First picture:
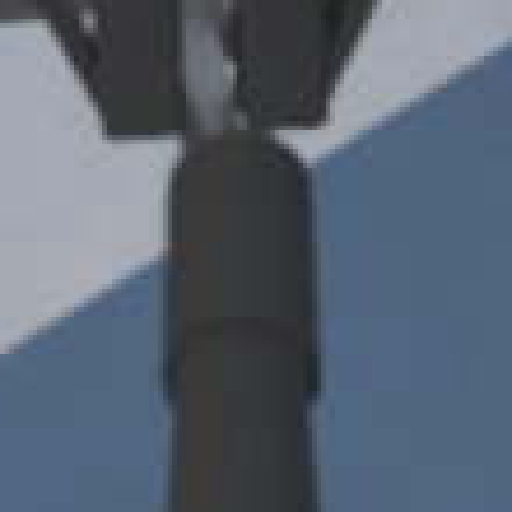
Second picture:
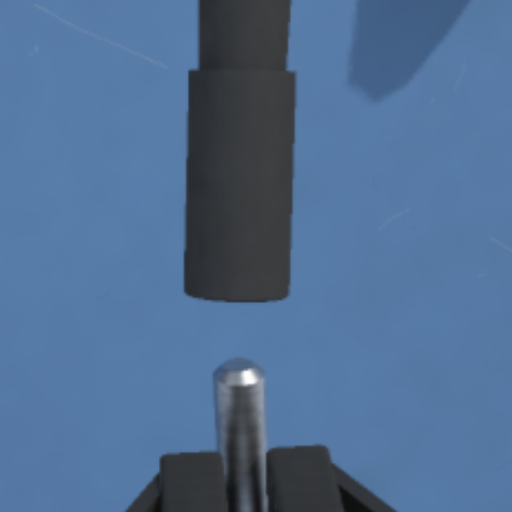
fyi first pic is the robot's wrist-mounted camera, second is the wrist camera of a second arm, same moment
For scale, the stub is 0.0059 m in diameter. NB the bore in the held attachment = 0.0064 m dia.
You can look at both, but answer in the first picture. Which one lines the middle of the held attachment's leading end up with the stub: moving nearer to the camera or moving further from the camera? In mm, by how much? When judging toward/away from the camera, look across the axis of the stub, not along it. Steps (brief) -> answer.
The first picture: leading end at (239, 188), stub at (226, 206)
The second picture: leading end at (236, 294), stub at (238, 364)
Let g be the gap along the axis, d the offset away from the first picture's camera, and s the offset to the right in the first picture
s ≈ 1.3 mm
In the first picture it looks -1.1 mm out along the axis: 0.36 g + 0.93 d - 0.01 s = -1.1
In the second picture it looks 7.4 mm out along the axis: 0.9 g + 0.42 d - 0.11 s = 7.4
Solving: g = 10.9 mm, d = -5.4 mm
Answer: 5.4 mm further
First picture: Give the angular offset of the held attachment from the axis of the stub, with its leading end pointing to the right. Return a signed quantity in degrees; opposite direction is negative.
+7
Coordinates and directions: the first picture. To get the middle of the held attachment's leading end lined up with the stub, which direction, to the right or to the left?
Left
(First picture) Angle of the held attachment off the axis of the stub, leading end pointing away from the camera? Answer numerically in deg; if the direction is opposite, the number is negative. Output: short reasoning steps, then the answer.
Leading end at (239, 188)
30 mm back along its center line: (241, 438)
If it were straight, that would be at (277, 345)
The difference has a component of 87.9 px further from the camera
At about 13.36 px/mm, that's 87.9 / 13.36 = 6.6 mm
Its rear end leans asin(6.6 / 30) = 13° that way, so its leading end points nearer to the camera
Answer: -13
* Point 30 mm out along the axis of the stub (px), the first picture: (260, 355)
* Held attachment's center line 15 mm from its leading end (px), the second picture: (240, 154)
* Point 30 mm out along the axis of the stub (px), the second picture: (227, 107)
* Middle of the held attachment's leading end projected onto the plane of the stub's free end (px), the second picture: (240, 386)
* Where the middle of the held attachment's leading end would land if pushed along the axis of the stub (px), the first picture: (227, 141)
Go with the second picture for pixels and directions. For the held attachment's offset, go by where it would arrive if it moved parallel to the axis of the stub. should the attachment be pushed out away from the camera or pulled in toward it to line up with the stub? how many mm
pushed out away from the camera, 5.6 mm
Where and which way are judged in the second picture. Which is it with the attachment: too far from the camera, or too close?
Too close to the camera, 5.6 mm.
